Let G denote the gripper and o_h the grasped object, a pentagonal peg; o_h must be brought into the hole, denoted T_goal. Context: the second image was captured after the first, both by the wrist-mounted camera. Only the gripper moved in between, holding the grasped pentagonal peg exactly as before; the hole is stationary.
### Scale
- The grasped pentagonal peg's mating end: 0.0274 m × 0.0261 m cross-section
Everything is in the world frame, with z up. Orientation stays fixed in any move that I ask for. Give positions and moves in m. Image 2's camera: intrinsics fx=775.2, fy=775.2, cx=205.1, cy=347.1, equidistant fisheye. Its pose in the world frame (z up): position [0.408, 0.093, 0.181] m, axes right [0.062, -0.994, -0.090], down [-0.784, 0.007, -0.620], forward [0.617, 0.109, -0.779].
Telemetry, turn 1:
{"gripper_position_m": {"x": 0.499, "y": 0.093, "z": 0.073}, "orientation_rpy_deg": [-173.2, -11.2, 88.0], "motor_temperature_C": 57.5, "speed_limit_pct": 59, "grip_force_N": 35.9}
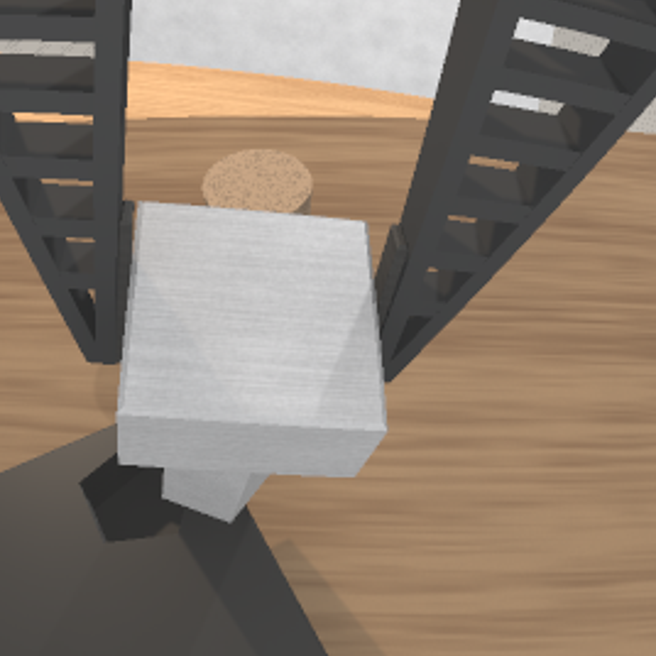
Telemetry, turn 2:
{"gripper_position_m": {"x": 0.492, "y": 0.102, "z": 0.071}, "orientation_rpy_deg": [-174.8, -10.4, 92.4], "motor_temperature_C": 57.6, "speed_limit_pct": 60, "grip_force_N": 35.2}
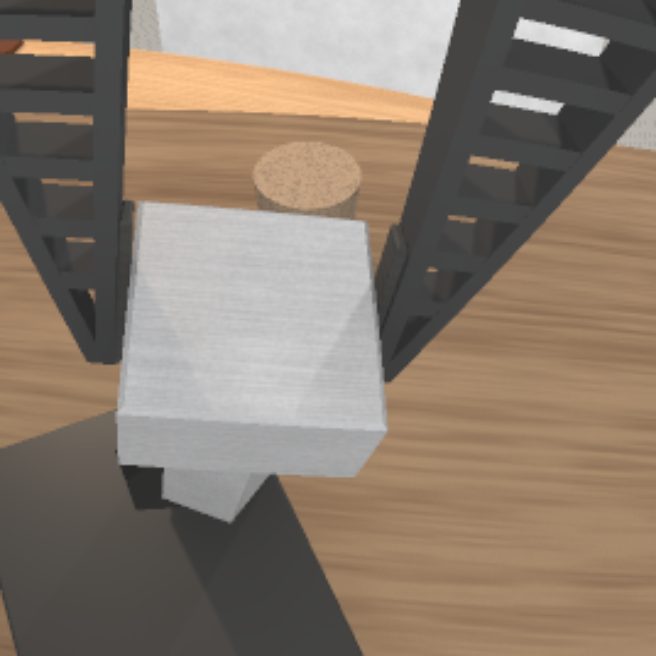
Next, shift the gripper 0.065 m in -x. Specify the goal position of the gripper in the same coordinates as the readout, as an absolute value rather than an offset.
{"x": 0.427, "y": 0.102, "z": 0.071}
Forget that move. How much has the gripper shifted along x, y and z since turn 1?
{"x": -0.007, "y": 0.009, "z": -0.002}
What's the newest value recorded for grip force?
35.2 N
